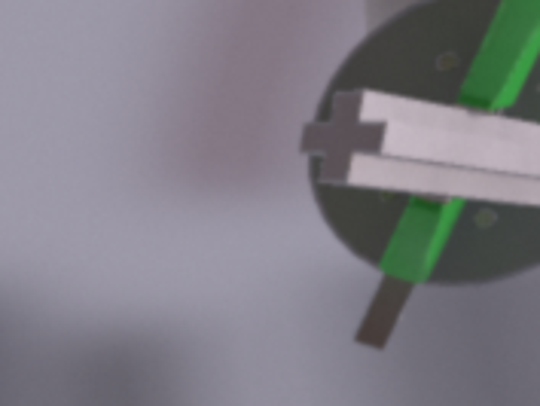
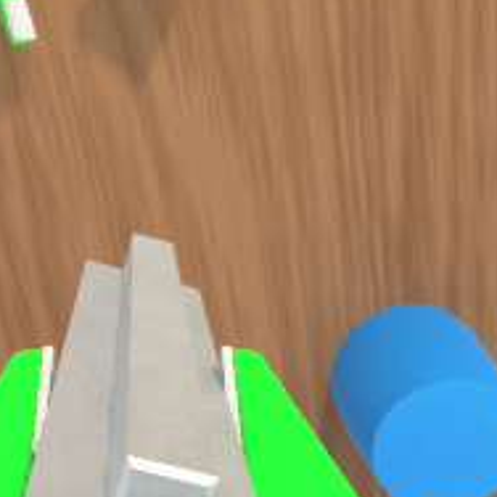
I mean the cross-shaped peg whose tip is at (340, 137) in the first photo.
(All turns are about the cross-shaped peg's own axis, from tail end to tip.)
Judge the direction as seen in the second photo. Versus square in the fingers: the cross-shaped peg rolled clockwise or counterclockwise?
clockwise
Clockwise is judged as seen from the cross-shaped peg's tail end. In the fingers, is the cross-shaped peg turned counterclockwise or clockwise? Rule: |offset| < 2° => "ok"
clockwise
